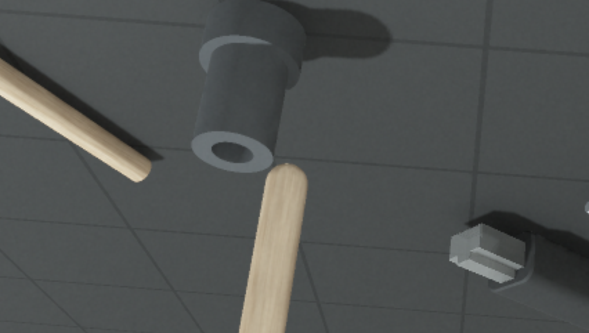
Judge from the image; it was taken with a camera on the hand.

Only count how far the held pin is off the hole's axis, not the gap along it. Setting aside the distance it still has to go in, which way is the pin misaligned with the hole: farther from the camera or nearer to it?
Nearer
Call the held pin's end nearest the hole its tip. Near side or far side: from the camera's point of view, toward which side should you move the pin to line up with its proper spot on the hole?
Far side
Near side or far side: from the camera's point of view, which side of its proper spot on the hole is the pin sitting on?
Near side
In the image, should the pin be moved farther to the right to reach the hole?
No
